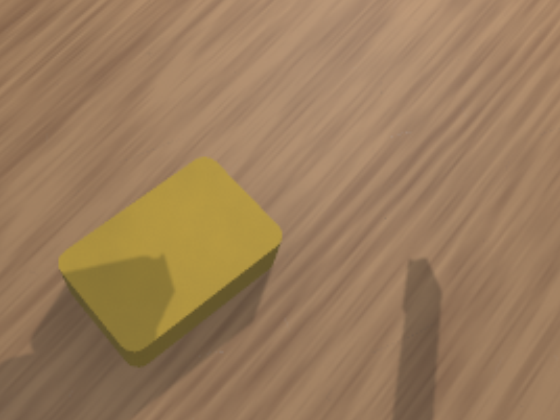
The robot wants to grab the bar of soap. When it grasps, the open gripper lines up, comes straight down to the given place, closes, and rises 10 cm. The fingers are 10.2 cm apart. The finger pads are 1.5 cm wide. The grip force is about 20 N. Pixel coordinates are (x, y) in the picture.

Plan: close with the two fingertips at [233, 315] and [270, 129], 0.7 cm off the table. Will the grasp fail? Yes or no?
Yes
